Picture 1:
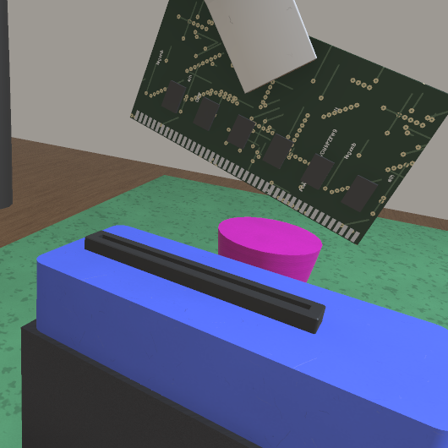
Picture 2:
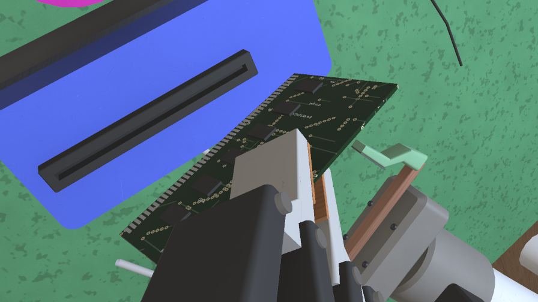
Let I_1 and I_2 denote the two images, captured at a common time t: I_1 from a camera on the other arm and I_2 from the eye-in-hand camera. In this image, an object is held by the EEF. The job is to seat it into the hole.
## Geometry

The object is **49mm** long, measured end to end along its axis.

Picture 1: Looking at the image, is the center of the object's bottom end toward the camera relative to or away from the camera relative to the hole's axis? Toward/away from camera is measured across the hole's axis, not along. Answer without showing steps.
Toward
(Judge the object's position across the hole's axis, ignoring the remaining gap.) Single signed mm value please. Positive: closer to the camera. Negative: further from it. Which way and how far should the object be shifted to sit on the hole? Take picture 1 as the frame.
-8.4
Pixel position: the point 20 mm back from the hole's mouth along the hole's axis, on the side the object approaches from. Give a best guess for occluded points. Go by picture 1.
(198, 220)
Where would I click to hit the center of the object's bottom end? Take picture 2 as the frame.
(218, 145)
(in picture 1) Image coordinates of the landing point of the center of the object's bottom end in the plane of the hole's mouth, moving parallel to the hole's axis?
(216, 280)
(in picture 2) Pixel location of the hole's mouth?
(156, 119)
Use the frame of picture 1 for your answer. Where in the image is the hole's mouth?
(191, 267)
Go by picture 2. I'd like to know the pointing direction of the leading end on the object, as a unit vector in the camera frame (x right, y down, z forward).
[-0.68, -0.21, 0.70]
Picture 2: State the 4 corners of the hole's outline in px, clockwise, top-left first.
(54, 174), (244, 64), (247, 70), (60, 180)
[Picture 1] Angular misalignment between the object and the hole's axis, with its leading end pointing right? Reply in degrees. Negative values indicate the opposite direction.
-16
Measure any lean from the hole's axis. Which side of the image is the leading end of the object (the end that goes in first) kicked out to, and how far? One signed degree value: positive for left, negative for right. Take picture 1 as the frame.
16°
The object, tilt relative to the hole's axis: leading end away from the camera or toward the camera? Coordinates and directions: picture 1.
Away
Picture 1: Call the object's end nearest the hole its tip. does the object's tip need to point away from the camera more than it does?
no
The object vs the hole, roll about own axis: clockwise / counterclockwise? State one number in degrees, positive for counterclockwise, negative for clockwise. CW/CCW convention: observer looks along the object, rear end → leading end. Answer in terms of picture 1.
+2
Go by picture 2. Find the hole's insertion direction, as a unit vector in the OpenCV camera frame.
[-0.46, -0.38, 0.80]
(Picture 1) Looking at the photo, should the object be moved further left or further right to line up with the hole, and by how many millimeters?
Further left, 10.2 mm
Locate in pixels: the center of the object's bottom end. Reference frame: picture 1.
(233, 174)
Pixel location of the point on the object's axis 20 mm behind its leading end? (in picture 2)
(253, 156)
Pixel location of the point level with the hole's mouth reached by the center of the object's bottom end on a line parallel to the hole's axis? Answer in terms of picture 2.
(185, 111)
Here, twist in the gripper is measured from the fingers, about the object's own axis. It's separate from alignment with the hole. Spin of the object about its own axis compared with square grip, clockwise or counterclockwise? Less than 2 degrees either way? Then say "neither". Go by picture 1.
Clockwise
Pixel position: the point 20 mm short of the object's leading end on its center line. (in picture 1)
(258, 122)
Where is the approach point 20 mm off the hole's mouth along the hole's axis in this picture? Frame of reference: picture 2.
(168, 135)
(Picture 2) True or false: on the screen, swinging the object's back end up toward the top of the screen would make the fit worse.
True
